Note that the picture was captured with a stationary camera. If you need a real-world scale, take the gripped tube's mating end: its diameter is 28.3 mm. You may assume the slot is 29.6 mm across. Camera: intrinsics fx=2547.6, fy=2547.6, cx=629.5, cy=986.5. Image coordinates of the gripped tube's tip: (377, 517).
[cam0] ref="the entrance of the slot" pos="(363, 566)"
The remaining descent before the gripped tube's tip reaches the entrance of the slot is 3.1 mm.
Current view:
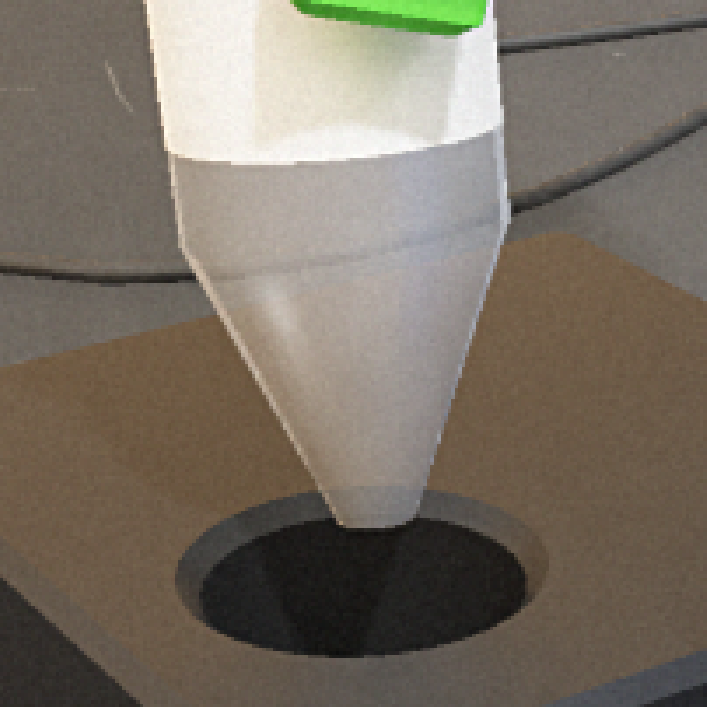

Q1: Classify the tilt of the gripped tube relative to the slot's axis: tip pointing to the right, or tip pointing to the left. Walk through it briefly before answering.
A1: Tip at (377, 517)
30 mm back along its center line: (339, 175)
If it were straight, that would be at (355, 188)
The difference has a component of 14.6 px to the left
At about 11.9 px/mm, that's 14.6 / 11.9 = 1.2 mm
Its upper end leans asin(1.2 / 30) = 2° that way, so its tip points to the right
Answer: Right
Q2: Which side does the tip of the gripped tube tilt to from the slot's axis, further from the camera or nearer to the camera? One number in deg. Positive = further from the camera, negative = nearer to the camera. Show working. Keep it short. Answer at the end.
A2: If it were straight, the gripped tube would be seen about 64° from end-on
It's seen about 73° from end-on
Its upper end leans 73 - 64 = 9° further from the camera, so its tip points nearer to the camera
Answer: -9
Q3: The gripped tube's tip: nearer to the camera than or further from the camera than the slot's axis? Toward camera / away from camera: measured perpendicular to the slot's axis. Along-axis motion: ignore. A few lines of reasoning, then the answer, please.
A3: Tip at (377, 517), slot at (363, 566)
Gap along the axis ≈ 3.1 mm
Pushed straight in, it lands at (379, 548)
Its miss has a component of 17.6 px further from the camera
Scale that way ≈ 5.0 px/mm
Offset = 17.6 / 5.0 = 3.5 mm
Answer: Further
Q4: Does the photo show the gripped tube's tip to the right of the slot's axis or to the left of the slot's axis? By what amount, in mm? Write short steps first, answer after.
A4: Tip at (377, 517), slot at (363, 566)
Gap along the axis ≈ 3.1 mm
Pushed straight in, it lands at (379, 548)
Its miss has a component of 17.3 px to the right
Scale that way ≈ 11.07 px/mm
Offset = 17.3 / 11.07 = 1.6 mm
Answer: 1.6 mm right
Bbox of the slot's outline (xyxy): [198, 495, 526, 645]
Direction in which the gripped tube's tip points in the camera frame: [0.06, 0.88, 0.47]
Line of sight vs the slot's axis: 63 deg
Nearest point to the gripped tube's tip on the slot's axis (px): (360, 535)
